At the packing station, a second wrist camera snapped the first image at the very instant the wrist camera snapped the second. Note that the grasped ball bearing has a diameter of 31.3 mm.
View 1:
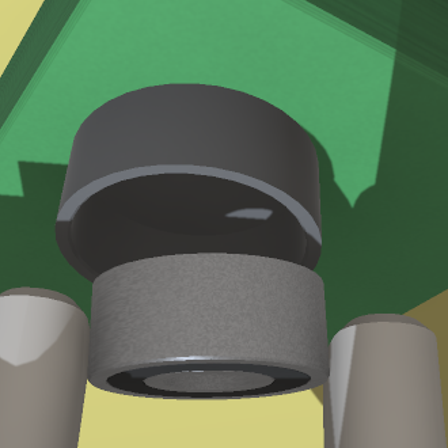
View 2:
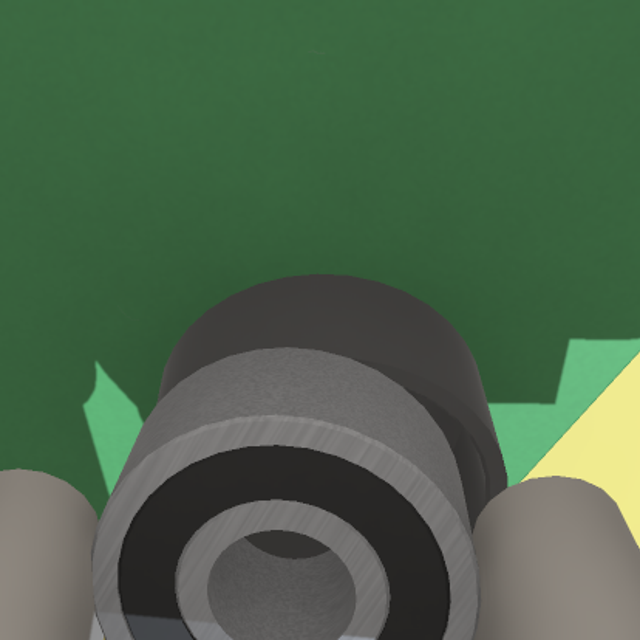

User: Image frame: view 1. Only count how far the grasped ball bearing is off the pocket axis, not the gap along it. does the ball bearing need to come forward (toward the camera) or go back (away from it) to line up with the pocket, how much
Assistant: forward, 4.1 mm
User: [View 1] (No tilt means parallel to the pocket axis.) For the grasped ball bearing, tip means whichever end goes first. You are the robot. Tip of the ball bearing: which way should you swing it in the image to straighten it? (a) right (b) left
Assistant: a
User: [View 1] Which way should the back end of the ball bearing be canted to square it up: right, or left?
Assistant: It should be canted left.
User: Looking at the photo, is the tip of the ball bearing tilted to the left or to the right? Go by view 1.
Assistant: To the left.
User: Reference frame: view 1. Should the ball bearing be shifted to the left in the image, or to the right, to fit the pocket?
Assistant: It should be shifted to the left.
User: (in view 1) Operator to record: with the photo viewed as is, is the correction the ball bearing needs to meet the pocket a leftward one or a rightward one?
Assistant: Leftward
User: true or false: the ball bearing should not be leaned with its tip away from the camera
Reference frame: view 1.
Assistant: false
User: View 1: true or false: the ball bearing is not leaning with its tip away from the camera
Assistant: true
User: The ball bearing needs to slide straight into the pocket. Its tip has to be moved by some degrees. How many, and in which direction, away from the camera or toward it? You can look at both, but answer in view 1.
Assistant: 14 degrees, away from the camera.
